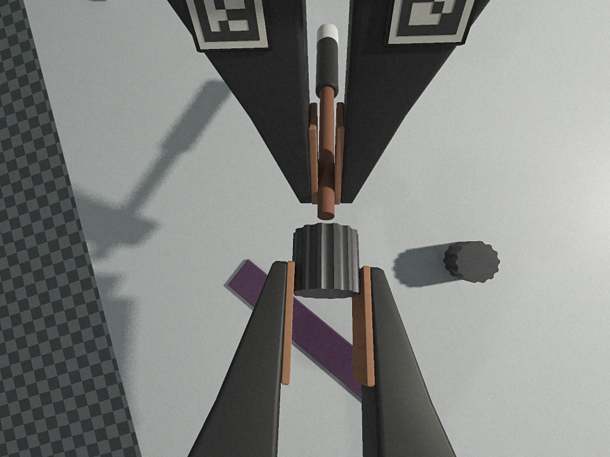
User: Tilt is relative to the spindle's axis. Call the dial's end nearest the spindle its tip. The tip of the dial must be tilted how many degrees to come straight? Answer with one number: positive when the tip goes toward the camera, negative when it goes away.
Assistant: -7°
